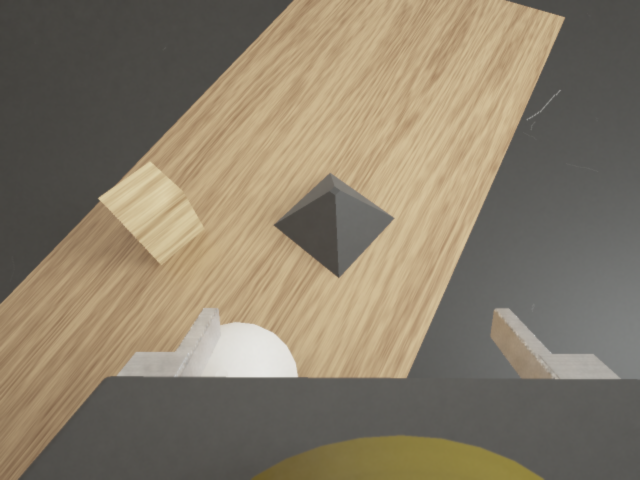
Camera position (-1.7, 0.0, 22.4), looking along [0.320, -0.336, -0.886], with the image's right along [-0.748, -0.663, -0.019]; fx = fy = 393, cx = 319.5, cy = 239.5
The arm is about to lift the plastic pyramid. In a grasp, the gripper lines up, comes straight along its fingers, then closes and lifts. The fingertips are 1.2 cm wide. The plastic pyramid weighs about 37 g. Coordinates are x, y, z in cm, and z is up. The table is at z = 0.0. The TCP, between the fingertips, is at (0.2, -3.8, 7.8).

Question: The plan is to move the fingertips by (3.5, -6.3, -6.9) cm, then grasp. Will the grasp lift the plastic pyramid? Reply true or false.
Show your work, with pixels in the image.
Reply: Open fingertips: (286, 240) and (453, 239)
Their height above the table: 0.9 cm
Way in: clear.
The fingers overlap it by 0.8 cm from their tips.
They meet a corner or a slope.
That's too steep for friction to hold.
Answer: false

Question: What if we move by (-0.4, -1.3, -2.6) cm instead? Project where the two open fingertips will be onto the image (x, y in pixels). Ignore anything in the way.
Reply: (261, 322) and (492, 322)

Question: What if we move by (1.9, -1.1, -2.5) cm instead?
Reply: (223, 291) and (446, 292)
